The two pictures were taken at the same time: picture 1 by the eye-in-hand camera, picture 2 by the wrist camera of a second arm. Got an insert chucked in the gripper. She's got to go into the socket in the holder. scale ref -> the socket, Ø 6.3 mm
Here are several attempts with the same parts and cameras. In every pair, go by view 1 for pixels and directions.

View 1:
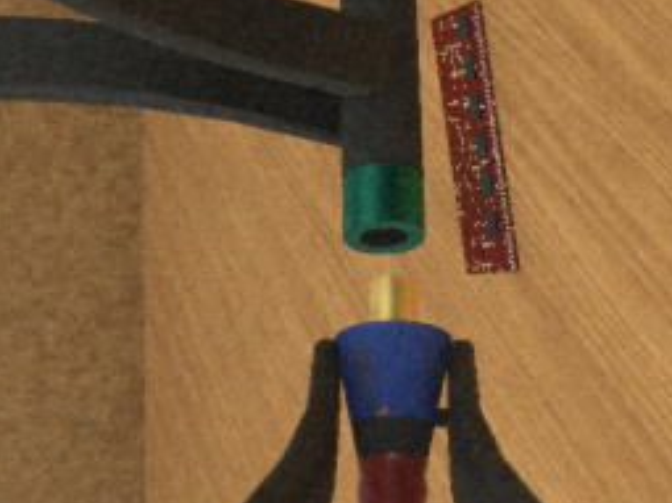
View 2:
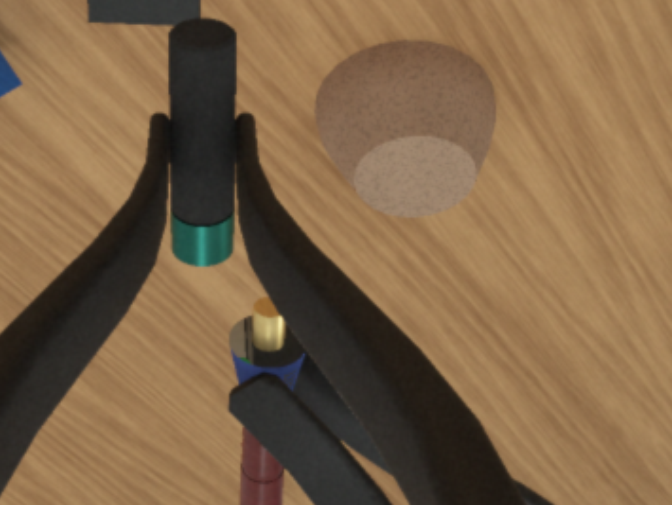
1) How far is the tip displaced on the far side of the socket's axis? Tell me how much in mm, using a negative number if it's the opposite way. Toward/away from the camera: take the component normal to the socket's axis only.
-12.2
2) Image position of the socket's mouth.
[384, 238]
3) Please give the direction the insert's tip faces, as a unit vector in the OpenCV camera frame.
[0.00, -0.88, 0.47]

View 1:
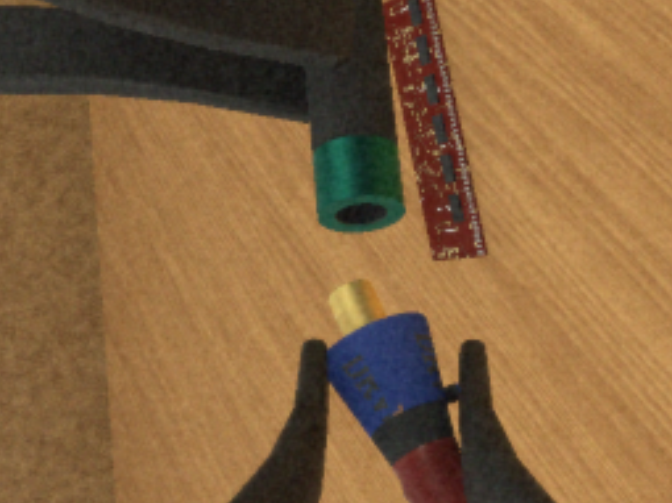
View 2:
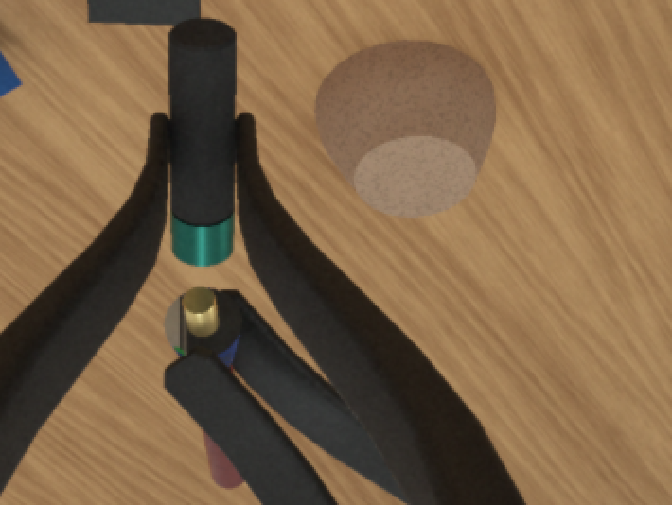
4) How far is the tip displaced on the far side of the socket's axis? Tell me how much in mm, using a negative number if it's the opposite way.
0.0
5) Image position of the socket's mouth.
[361, 214]
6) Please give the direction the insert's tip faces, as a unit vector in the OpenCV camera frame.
[-0.41, -0.80, 0.43]

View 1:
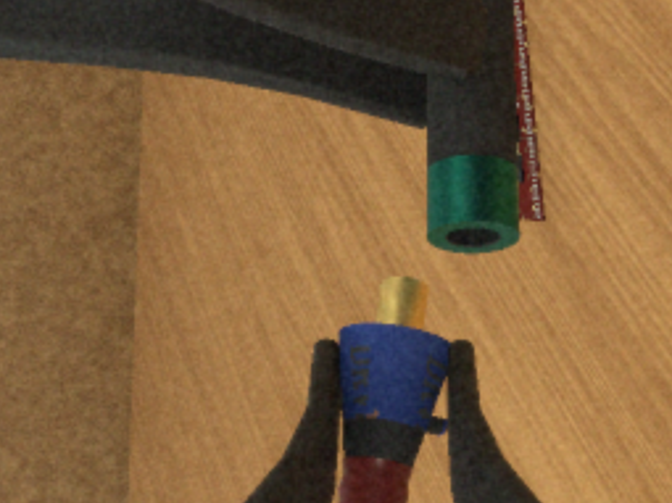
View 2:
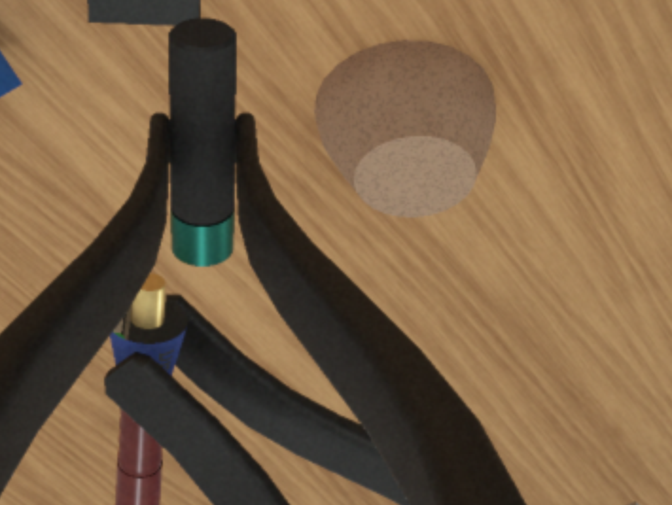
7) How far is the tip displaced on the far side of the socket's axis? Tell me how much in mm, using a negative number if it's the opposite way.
6.9
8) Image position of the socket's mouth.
[473, 237]
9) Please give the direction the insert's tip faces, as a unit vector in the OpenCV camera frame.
[0.14, -0.90, 0.40]
